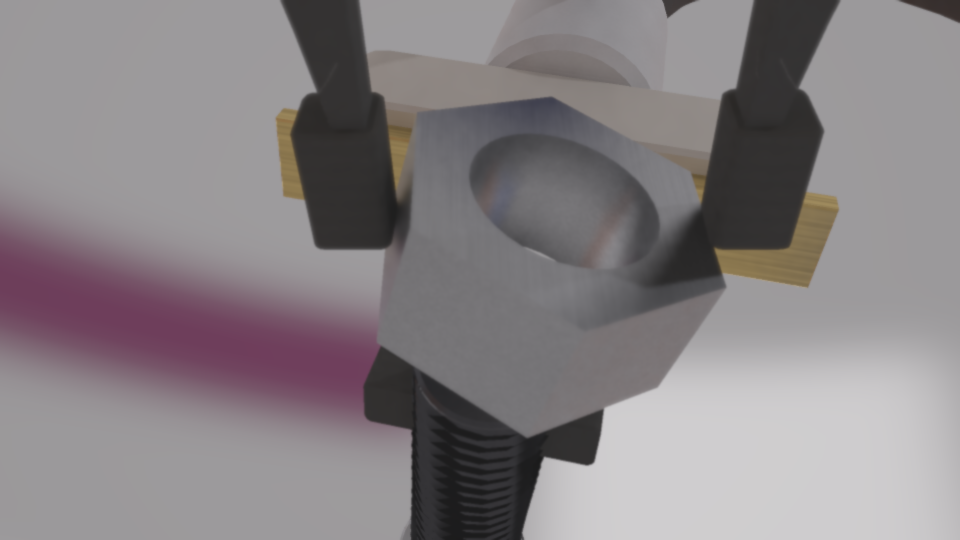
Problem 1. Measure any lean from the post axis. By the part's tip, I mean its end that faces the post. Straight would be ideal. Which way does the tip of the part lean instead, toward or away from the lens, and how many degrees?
Toward the lens, 8°

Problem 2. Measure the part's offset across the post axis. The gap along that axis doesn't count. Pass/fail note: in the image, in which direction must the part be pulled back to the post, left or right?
Left

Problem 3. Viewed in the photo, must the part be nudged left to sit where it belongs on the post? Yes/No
Yes

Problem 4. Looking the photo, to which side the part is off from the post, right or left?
Right

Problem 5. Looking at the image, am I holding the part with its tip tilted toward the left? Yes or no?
Yes

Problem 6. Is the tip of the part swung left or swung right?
It's swung left.

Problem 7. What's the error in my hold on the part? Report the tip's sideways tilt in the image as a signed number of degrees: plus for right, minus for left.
-11°
